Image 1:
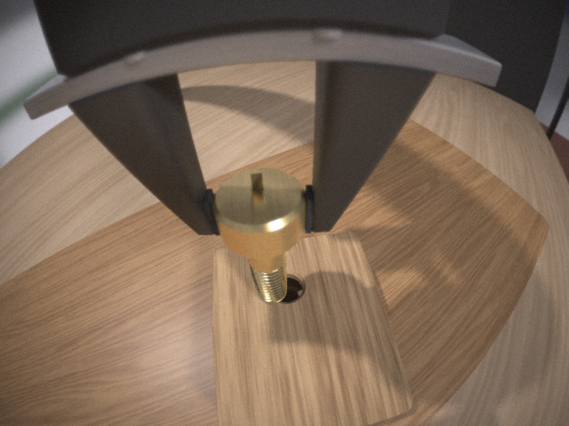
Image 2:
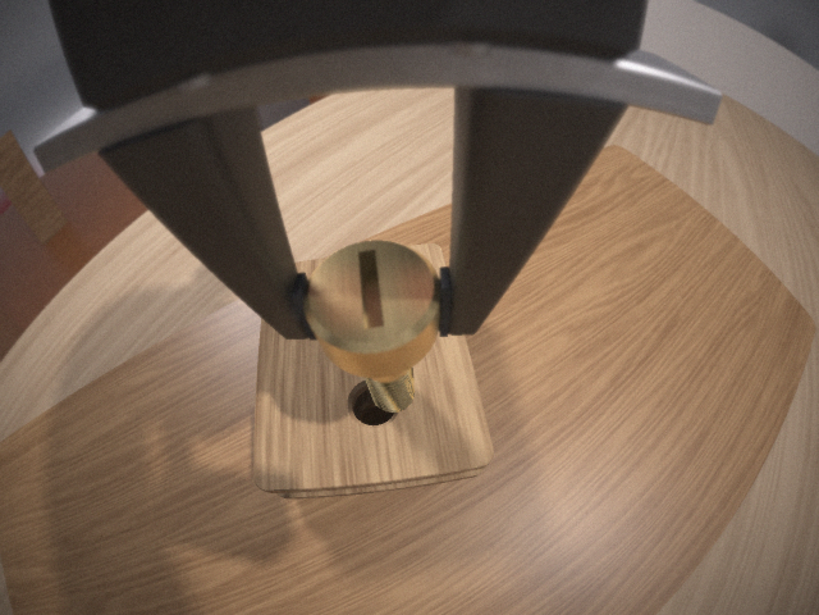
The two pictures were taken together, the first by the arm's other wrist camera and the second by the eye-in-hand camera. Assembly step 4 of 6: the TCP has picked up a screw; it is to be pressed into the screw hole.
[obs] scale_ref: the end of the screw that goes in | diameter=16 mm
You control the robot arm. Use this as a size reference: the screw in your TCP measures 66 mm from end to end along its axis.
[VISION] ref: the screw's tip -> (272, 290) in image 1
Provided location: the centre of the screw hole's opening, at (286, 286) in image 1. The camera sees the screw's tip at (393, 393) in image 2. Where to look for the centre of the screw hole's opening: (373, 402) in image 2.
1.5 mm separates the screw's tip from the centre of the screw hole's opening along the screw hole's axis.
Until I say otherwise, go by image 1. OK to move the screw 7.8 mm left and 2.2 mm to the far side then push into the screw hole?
No. That move goes the wrong way. Move the screw 7.8 mm right and 2.2 mm to the far side. Then guide it straight in.
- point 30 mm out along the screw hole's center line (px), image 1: (284, 255)
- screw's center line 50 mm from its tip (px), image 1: (262, 226)
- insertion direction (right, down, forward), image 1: [0.04, 0.68, 0.74]
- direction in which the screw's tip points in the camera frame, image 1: [0.03, 0.70, 0.71]
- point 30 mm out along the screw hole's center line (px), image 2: (361, 367)
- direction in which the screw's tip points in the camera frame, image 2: [0.04, 0.55, 0.83]
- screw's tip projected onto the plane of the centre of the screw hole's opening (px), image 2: (393, 394)
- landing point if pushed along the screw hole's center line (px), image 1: (272, 291)
